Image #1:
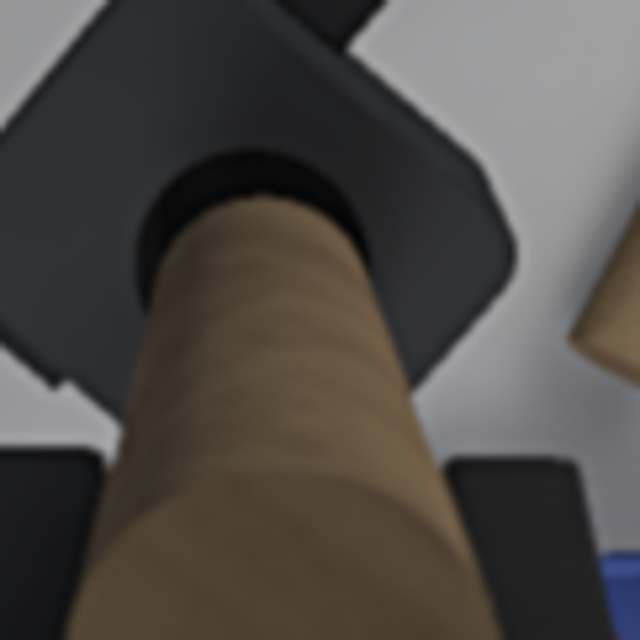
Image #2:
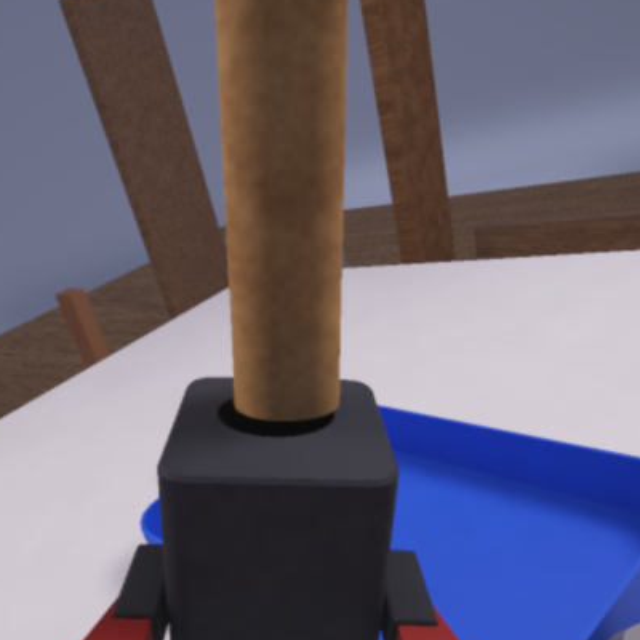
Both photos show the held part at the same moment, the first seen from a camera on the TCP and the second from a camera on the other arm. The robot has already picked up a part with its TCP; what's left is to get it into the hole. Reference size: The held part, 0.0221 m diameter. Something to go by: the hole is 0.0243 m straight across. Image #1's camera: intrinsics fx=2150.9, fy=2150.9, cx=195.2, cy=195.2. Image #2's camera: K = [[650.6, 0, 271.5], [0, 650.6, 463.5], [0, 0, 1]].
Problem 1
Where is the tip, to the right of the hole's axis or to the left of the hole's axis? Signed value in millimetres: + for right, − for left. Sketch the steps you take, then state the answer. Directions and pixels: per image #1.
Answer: Tip at [261, 305], hole at [251, 266]
Gap along the axis ≈ 0.8 mm
Pushed straight in, it lands at [262, 304]
Its miss has a component of 11.1 px right
Scale that way ≈ 9.73 px/mm
Offset = 11.1 / 9.73 = 1.1 mm
Answer: 1.1
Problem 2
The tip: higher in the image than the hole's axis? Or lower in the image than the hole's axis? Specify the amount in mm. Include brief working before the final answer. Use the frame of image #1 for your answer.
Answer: Tip at [261, 305], hole at [251, 266]
Gap along the axis ≈ 0.8 mm
Pushed straight in, it lands at [262, 304]
Its miss has a component of 38.4 px toward the bottom of the picture
Scale that way ≈ 9.63 px/mm
Offset = 38.4 / 9.63 = 4.0 mm
Answer: Lower, 4.0 mm
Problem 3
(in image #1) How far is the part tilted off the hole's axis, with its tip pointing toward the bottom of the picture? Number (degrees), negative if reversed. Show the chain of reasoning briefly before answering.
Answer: Tip at [261, 305]
50 mm back along its center line: [267, 410]
If it were straight, that would be at [225, 407]
The difference has a component of 2.4 px toward the bottom of the picture
At about 12.39 px/mm, that's 2.4 / 12.39 = 0.2 mm
Its tail end leans asin(0.2 / 50) = 0° that way
Answer: 0
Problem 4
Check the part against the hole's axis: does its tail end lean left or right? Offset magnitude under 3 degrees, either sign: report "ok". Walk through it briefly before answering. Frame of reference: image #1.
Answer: Tip at [261, 305]
50 mm back along its center line: [267, 410]
If it were straight, that would be at [225, 407]
The difference has a component of 42.1 px right
At about 12.59 px/mm, that's 42.1 / 12.59 = 3.3 mm
Its tail end leans asin(3.3 / 50) = 4° that way, so its tip points left
Answer: Right
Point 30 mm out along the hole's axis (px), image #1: [230, 314]
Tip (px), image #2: [286, 402]
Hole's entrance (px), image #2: [275, 412]
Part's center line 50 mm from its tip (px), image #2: [283, 137]
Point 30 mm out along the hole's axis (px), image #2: [278, 263]
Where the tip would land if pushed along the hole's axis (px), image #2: [286, 406]
